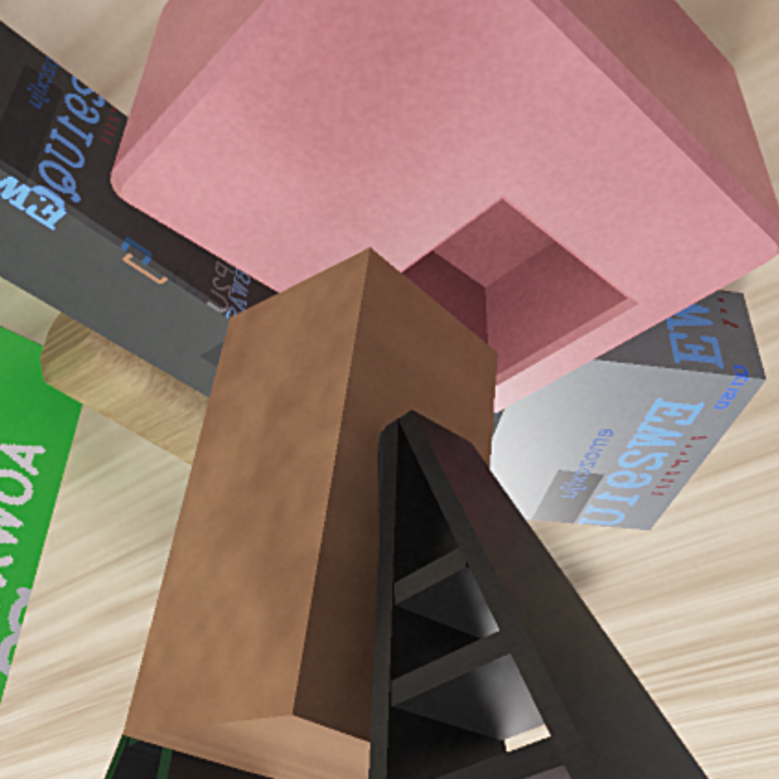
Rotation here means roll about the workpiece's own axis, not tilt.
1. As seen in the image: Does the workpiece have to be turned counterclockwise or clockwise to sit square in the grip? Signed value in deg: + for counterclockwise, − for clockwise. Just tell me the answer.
6
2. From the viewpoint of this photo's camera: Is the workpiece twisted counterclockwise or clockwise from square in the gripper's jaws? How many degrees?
clockwise, 6°
